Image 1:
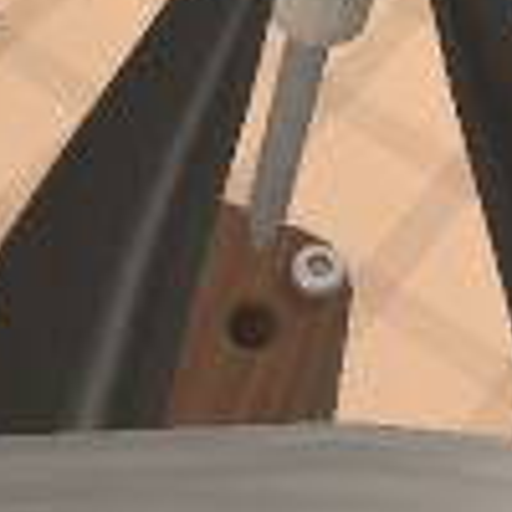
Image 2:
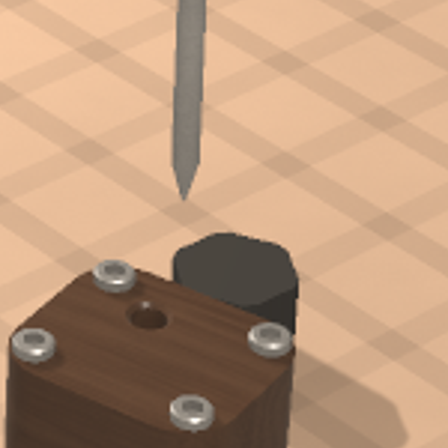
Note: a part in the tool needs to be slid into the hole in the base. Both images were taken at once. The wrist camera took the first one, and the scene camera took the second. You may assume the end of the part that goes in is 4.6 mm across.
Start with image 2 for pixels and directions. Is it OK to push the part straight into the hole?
No. Swing the part's tail end 6 deg to the near side, pivoting on its lower end. Move the part 4.4 mm left and 0.7 mm to the far side. Then guide it straight in.
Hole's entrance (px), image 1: [251, 324]
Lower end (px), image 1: [257, 248]
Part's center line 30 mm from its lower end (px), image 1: [300, 74]
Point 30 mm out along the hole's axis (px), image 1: [261, 181]
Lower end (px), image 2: [183, 199]
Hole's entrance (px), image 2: [149, 315]
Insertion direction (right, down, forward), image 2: [0.00, 0.88, 0.47]
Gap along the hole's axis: 23.5 mm
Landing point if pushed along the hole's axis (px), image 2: [175, 320]
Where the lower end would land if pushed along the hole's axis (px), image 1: [250, 356]
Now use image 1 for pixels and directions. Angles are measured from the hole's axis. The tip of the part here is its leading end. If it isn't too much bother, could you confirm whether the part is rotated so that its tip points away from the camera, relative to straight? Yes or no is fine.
No
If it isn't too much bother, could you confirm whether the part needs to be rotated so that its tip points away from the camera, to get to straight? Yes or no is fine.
Yes
